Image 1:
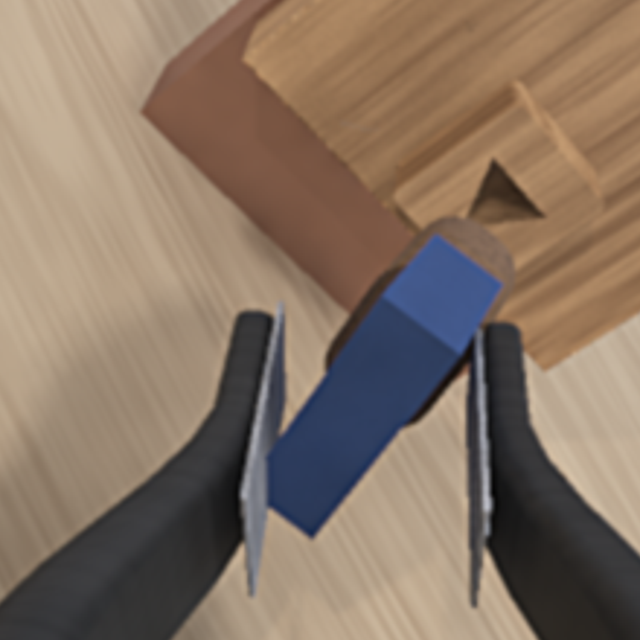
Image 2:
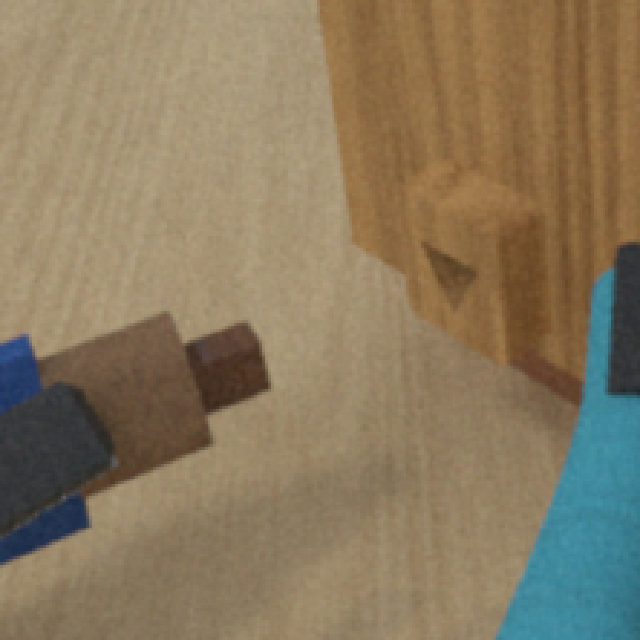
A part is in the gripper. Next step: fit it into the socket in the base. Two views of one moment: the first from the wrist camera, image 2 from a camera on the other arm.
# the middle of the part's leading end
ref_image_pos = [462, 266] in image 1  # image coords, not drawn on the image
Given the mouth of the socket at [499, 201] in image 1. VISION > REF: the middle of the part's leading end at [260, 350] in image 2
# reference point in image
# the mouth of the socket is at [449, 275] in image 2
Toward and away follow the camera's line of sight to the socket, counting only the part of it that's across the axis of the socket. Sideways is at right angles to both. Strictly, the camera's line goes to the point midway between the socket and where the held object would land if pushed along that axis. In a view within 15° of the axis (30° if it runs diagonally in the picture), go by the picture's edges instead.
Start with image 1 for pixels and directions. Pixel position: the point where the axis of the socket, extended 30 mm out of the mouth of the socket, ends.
[509, 302]
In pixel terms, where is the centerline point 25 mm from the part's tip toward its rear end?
[413, 332]
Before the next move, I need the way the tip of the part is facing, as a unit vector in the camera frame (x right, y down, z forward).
[0.27, -0.36, 0.89]
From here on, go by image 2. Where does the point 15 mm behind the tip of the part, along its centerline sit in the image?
[164, 388]
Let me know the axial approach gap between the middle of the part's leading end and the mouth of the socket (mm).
31.1
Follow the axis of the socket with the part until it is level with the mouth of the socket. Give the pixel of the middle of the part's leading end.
[412, 258]
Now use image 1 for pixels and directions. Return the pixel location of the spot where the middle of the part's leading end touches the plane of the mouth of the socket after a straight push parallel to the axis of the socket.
[458, 164]
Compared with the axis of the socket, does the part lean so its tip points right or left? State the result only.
Right
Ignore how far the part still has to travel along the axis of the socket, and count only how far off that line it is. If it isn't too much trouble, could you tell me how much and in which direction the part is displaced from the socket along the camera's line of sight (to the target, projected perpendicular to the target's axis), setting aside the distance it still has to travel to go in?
7.6 mm toward the camera
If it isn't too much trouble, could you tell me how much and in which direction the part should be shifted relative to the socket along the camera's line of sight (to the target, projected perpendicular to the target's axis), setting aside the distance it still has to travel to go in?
7.6 mm away from the camera
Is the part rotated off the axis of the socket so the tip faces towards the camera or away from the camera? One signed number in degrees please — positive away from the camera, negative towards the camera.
+14.4
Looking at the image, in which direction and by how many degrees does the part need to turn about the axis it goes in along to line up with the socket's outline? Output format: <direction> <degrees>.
clockwise 18.3
